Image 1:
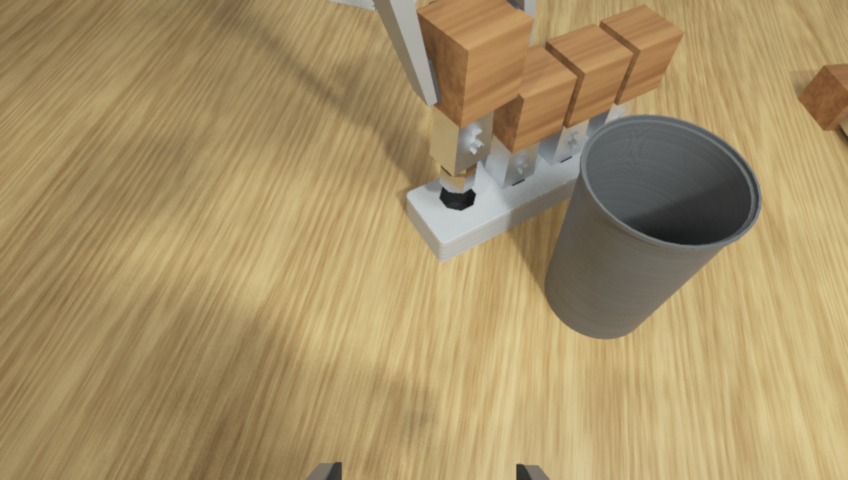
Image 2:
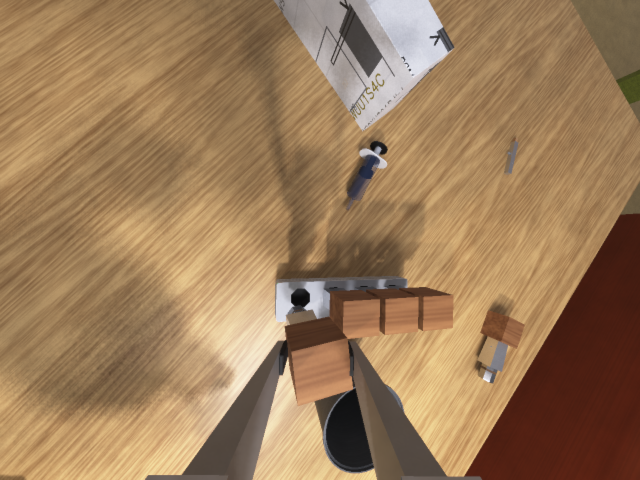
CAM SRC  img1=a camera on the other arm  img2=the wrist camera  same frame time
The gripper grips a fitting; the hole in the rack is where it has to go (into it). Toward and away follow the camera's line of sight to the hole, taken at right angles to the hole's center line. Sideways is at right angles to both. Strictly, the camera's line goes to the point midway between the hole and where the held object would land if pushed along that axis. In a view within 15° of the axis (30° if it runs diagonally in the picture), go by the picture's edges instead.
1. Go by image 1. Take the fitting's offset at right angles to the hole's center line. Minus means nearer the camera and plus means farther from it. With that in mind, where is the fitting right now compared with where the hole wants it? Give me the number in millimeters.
-11.1 mm

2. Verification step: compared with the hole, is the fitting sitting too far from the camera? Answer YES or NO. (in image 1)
NO

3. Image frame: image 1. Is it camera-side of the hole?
Yes.

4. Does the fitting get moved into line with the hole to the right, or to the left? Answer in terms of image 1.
right

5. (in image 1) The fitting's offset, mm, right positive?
-1.1 mm
